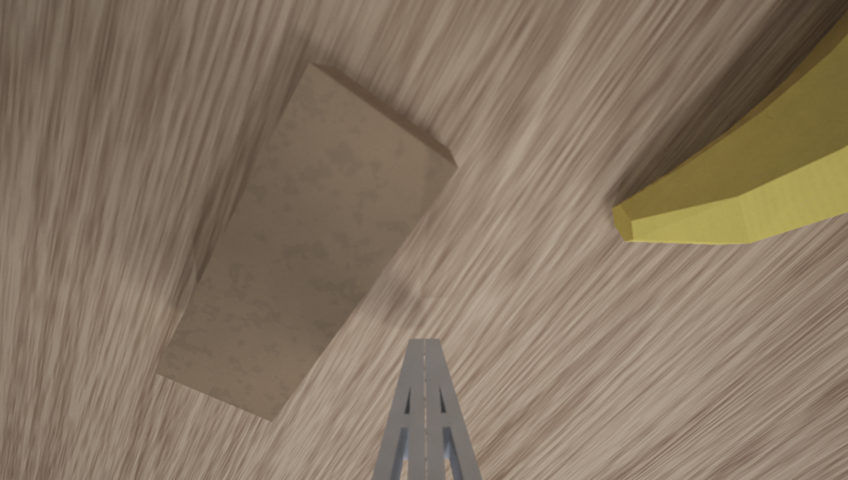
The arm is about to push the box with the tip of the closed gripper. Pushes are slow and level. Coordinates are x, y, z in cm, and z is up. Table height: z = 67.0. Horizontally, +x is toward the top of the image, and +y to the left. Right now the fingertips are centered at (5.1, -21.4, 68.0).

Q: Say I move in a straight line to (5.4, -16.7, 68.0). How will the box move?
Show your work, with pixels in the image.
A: The push goes from (424, 349) to (254, 343).
In the image, it goes mostly left.
The center of mass is at (300, 262).
The push's line passes below the center of mass.
Pushing left, below the center of mass, turns it clockwise.
Answer: It slides, and turns clockwise by about 25° (seen from above).

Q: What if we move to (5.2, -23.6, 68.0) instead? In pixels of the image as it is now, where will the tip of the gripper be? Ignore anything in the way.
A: (501, 346)

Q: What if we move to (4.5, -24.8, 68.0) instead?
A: (542, 366)
